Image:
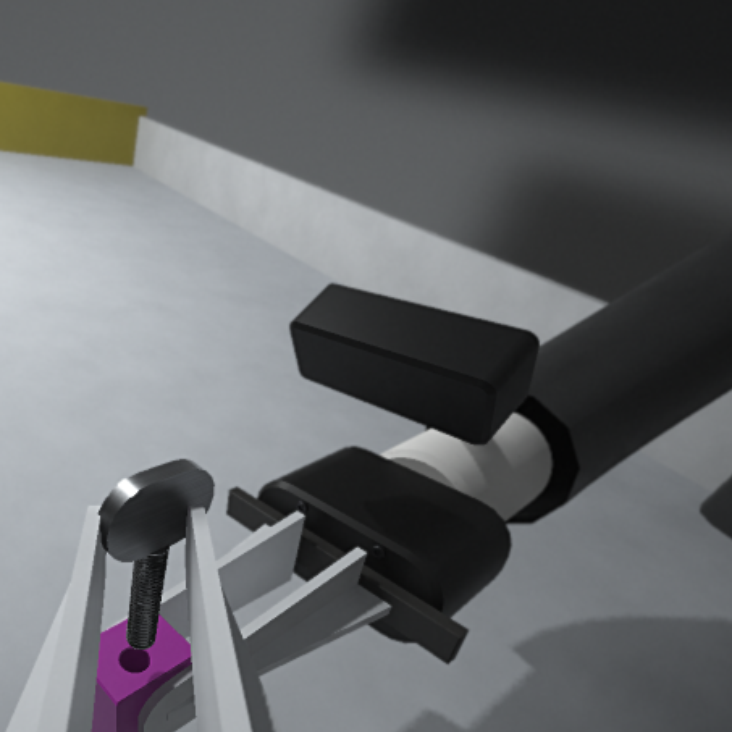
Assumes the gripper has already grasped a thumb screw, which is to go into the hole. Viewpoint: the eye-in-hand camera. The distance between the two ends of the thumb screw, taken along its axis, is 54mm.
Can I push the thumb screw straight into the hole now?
No. Swing the thumb screw's tail end 4 degrees left and 3 degrees away from the camera, pivoting on its tip. Shift the thumb screw 1 mm left and 2 mm away from the camera. Then push it straight in.

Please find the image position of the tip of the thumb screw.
[140, 638]

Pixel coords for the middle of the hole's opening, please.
[135, 659]

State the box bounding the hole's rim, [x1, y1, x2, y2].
[119, 647, 150, 672]

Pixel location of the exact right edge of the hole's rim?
[150, 659]

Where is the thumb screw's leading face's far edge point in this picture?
[140, 626]

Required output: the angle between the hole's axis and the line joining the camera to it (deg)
40 degrees

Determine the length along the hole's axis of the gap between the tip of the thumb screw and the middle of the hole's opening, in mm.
11 mm

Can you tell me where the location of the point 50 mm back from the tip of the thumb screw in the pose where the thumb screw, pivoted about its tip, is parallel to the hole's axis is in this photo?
[145, 477]

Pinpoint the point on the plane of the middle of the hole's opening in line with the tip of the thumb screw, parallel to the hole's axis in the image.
[139, 664]
